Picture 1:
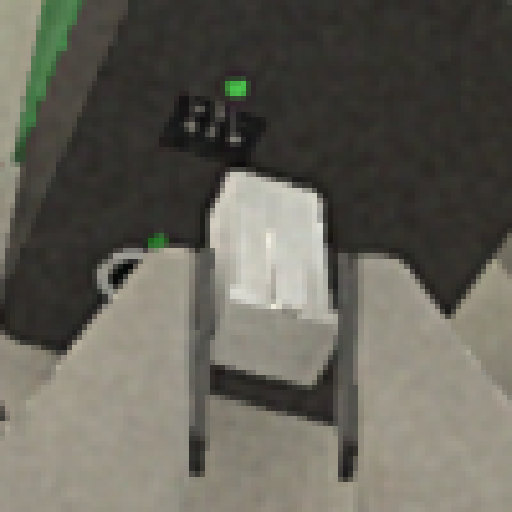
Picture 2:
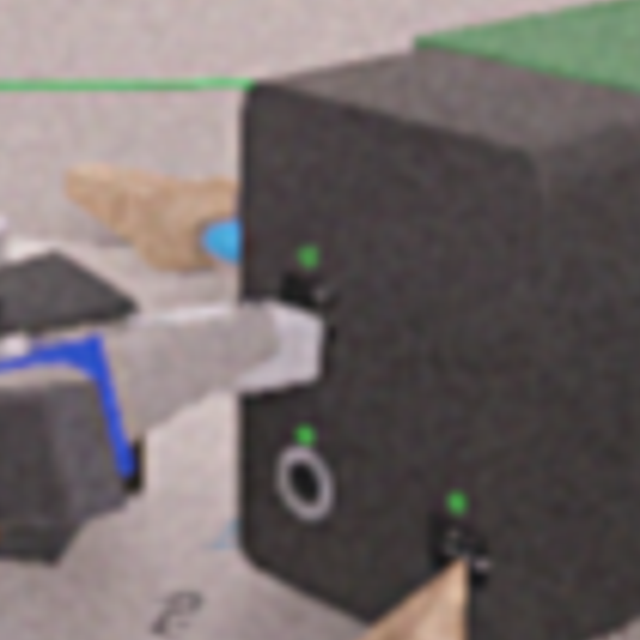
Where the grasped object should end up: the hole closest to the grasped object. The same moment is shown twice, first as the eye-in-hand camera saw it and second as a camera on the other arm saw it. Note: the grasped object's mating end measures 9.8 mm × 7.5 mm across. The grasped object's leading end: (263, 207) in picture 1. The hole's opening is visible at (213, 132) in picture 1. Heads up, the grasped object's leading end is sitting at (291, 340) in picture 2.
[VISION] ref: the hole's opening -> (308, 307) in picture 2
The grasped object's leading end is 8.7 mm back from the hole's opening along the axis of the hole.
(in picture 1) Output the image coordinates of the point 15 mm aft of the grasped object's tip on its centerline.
(269, 301)
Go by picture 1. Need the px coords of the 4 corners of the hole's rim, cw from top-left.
(181, 92), (270, 119), (243, 170), (156, 144)
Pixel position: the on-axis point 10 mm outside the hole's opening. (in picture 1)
(210, 195)
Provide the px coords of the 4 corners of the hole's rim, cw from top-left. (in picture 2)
(282, 268), (337, 287), (335, 346), (281, 325)
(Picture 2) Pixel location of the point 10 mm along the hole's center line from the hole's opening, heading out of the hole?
(250, 324)
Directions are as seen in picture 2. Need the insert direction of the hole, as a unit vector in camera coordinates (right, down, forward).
[0.73, -0.24, 0.64]
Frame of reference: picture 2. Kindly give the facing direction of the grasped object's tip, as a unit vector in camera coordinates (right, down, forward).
[0.72, -0.14, 0.68]
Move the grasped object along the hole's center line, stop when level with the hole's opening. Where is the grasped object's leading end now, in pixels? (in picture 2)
(342, 324)
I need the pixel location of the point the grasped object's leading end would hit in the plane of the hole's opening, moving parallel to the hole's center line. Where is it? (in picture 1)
(263, 152)
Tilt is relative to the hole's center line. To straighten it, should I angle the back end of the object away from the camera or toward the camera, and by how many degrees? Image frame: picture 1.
Away from the camera, 6 degrees
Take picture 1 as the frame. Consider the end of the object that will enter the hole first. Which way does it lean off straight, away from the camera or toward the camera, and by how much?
Away from the camera, 6°
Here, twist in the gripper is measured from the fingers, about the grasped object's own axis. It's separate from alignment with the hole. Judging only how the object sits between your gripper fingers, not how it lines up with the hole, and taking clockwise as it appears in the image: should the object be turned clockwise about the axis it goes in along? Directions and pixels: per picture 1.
No
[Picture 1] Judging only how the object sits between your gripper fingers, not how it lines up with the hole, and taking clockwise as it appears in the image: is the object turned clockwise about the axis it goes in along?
Yes
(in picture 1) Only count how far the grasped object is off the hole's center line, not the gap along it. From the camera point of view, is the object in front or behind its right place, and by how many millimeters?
Behind, 3 mm
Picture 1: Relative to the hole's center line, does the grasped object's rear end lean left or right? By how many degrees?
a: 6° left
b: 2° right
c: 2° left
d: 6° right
b
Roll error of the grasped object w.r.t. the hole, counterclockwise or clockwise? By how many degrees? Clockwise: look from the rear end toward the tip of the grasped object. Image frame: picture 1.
2° counterclockwise
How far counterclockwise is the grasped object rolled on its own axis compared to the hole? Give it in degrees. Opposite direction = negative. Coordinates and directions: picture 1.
2
